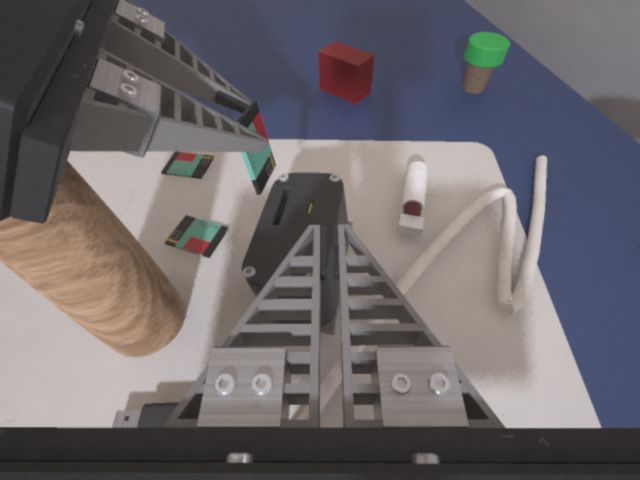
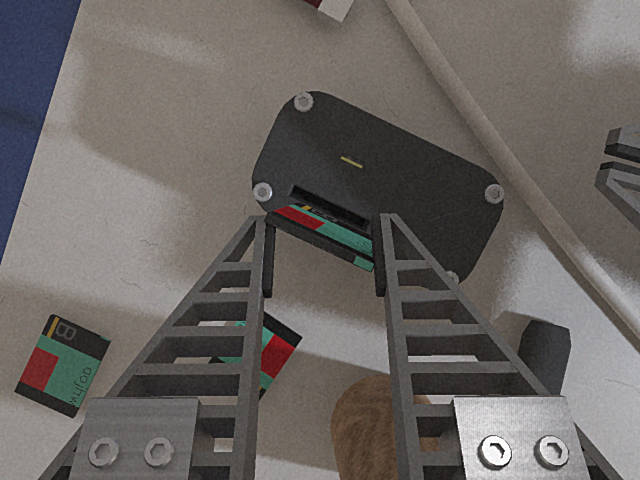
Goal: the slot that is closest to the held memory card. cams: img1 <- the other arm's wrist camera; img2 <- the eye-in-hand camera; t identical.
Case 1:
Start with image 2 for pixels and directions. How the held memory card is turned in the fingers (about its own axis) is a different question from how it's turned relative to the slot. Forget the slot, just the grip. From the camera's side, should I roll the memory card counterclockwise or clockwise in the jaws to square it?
counterclockwise
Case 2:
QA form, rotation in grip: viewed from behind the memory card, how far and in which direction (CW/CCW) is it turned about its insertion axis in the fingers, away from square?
25° CW
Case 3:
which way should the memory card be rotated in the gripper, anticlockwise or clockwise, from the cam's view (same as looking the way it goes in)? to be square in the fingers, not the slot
anticlockwise
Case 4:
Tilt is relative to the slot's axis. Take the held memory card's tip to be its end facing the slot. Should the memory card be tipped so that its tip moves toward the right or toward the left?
Its tip should move toward the left.
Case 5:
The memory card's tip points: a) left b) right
b
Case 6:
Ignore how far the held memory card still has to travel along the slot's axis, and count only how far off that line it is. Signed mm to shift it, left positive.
2.3 mm
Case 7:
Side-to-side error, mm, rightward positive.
2.3 mm
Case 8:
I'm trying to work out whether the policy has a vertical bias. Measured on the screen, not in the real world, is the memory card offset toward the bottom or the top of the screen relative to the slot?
Bottom
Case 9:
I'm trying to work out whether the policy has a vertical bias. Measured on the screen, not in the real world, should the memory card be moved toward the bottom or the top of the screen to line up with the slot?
Top
